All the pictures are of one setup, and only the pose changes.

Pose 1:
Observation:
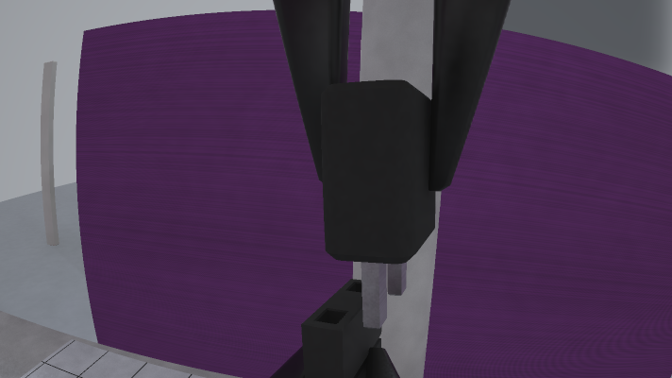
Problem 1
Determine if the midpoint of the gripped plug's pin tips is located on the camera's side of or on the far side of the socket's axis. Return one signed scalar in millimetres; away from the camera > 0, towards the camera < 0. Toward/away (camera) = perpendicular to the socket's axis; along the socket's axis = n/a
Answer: -4.8
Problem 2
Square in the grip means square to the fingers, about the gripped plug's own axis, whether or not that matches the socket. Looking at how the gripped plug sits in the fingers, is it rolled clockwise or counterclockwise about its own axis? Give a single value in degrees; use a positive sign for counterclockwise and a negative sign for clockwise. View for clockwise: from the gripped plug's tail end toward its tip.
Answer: -6
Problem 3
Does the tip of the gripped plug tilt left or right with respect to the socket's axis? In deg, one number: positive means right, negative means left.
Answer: 2

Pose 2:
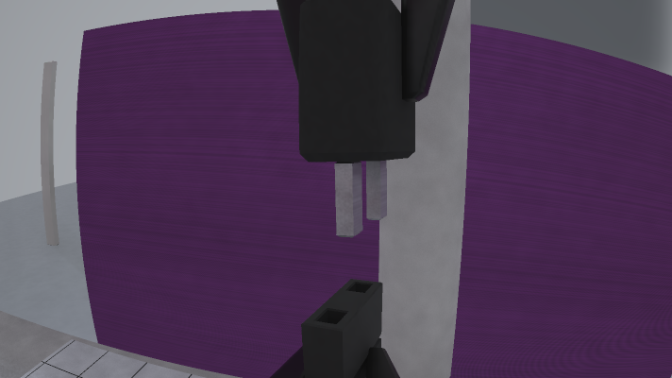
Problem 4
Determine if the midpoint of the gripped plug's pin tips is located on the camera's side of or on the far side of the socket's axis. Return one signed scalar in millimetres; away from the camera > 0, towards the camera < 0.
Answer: -2.1
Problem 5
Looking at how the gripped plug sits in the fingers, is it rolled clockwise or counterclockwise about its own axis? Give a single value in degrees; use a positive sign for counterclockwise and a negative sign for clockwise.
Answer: 0
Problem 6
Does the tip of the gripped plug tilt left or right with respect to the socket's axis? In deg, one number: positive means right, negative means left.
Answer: 2
